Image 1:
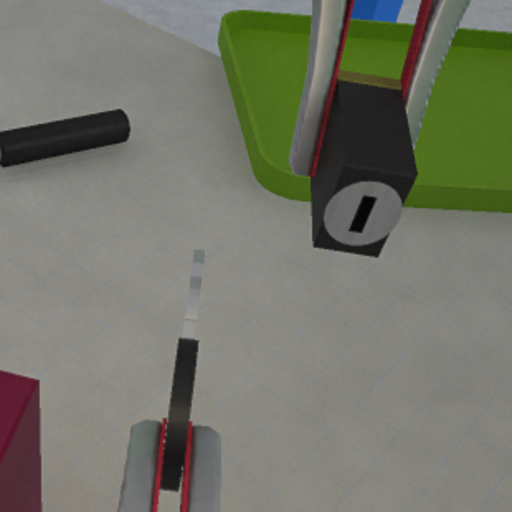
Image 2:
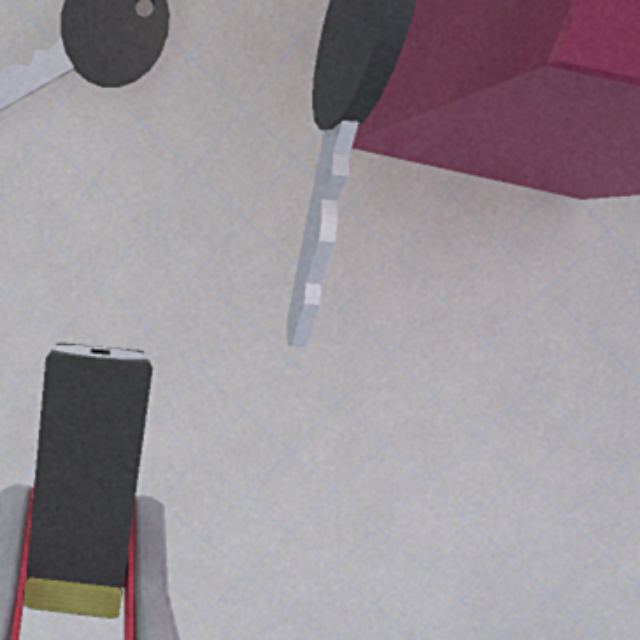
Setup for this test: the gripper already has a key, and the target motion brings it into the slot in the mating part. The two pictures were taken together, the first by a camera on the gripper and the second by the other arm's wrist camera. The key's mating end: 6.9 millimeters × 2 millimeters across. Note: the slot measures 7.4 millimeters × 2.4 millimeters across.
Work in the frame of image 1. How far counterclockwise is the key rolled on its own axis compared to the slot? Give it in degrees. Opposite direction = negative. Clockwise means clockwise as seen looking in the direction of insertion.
4

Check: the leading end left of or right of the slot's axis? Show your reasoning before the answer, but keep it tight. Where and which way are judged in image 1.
Leading end at x=199, y=254, slot at x=362, y=214
Gap along the axis ≈ 2.1 mm
Pushed straight in, it lands at x=199, y=246
Its miss has a component of 162.3 px left
Scale that way ≈ 5.68 px/mm
Offset = 162.3 / 5.68 = 28.6 mm
Answer: left

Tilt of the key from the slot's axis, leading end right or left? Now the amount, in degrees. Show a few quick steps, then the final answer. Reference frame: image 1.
Leading end at x=199, y=254
30 mm back along its center line: x=183, y=375
If it were straight, that would be at x=185, y=375
The difference has a component of 2.4 px left
At about 6.18 px/mm, that's 2.4 / 6.18 = 0.4 mm
Its rear end leans asin(0.4 / 30) = 1° that way, so its leading end points right
Answer: 1° right

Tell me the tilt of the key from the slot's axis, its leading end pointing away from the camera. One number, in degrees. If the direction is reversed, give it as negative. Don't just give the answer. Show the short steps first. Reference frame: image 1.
Leading end at x=199, y=254
30 mm back along its center line: x=183, y=375
If it were straight, that would be at x=185, y=375
The difference has a component of 0.8 px away from the camera
At about 4.23 px/mm, that's 0.8 / 4.23 = 0.2 mm
Its rear end leans asin(0.2 / 30) = 0° that way
Answer: 0

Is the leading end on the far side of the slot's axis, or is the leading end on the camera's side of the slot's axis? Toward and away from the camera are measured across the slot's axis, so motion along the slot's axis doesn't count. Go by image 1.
far side

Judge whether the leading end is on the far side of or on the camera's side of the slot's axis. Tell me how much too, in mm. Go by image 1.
5.1 mm to the far side

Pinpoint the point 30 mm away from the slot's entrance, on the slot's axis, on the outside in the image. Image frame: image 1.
x=375, y=338

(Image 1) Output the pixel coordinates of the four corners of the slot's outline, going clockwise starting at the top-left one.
x=363, y=194, x=377, y=197, x=361, y=233, x=348, y=230

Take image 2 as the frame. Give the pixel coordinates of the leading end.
x=296, y=346

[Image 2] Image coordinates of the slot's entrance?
x=100, y=352

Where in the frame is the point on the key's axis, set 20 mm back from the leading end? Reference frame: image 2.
x=329, y=185

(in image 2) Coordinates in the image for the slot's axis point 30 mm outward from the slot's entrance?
x=131, y=75

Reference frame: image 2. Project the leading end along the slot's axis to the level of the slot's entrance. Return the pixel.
x=293, y=362
